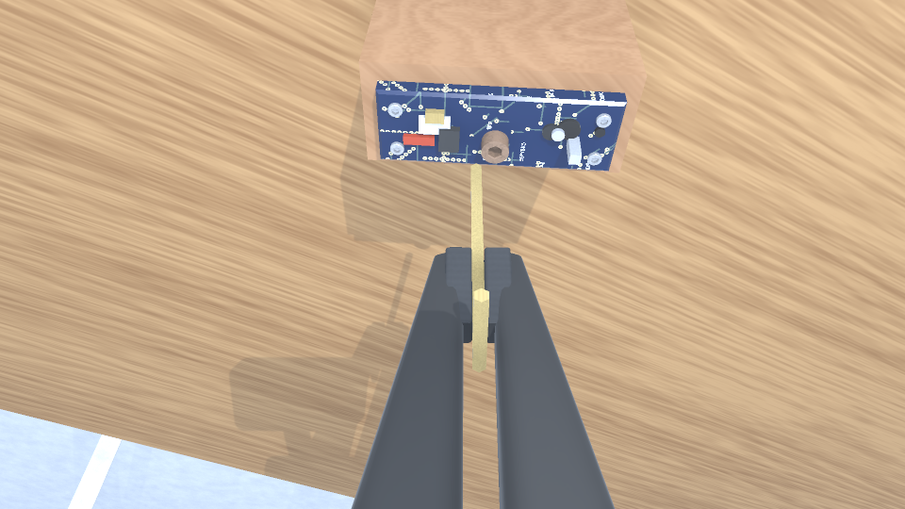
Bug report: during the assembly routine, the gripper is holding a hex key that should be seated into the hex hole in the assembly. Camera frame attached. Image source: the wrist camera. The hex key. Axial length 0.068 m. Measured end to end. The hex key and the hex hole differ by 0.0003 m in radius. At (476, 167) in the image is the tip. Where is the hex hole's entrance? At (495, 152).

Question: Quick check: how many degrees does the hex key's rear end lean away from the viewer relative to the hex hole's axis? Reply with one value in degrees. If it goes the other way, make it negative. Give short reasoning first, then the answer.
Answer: If it were straight, the hex key would be seen about 40° from end-on
It's seen about 40° from end-on
Its rear end leans 40 - 40 = 0°
Final answer: 0

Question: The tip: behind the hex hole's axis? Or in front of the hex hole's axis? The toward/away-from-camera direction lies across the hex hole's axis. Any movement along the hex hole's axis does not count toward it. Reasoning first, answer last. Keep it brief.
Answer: Tip at (476, 167), hex hole at (495, 152)
Gap along the axis ≈ 2.6 mm
Pushed straight in, it lands at (476, 161)
Its miss has a component of 9.5 px away from the viewer
Scale that way ≈ 2.72 px/mm
Offset = 9.5 / 2.72 = 3.5 mm
Final answer: behind

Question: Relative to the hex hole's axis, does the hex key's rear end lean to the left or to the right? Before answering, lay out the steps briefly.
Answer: Tip at (476, 167)
50 mm back along its center line: (478, 304)
If it were straight, that would be at (470, 303)
The difference has a component of 7.6 px to the right
At about 4.25 px/mm, that's 7.6 / 4.25 = 1.8 mm
Its rear end leans asin(1.8 / 50) = 2° that way, so its tip points to the left
Final answer: right

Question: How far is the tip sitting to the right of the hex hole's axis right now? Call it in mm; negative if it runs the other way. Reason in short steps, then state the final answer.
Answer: Tip at (476, 167), hex hole at (495, 152)
Gap along the axis ≈ 2.6 mm
Pushed straight in, it lands at (476, 161)
Its miss has a component of 18.5 px to the left
Scale that way ≈ 3.46 px/mm
Offset = 18.5 / 3.46 = 5.3 mm
Final answer: -5.3
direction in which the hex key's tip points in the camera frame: [0.02, -0.73, 0.68]
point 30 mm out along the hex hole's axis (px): (494, 226)
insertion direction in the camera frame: [0.05, -0.73, 0.68]
